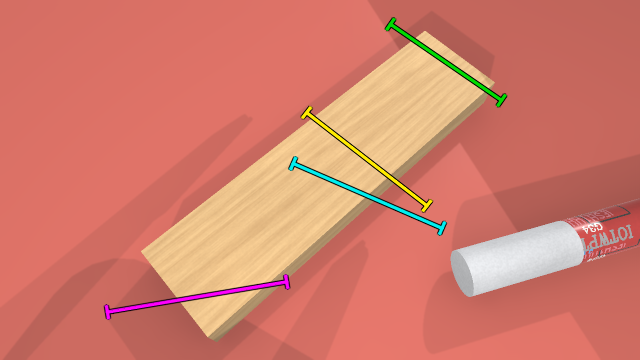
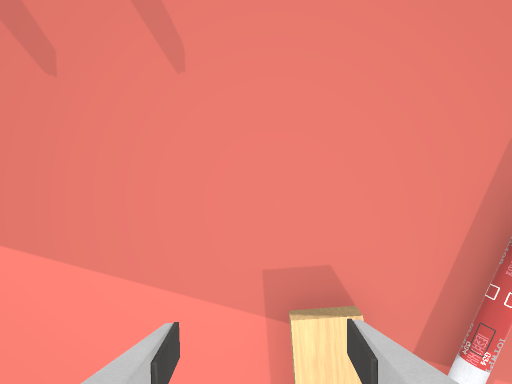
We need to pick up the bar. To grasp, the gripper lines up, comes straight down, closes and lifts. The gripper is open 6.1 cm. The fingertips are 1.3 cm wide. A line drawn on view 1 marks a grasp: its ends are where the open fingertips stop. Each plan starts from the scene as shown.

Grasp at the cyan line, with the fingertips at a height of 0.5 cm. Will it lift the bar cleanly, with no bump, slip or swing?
No.

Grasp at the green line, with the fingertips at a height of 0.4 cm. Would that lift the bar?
Yes

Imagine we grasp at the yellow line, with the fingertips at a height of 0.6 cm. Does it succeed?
Yes
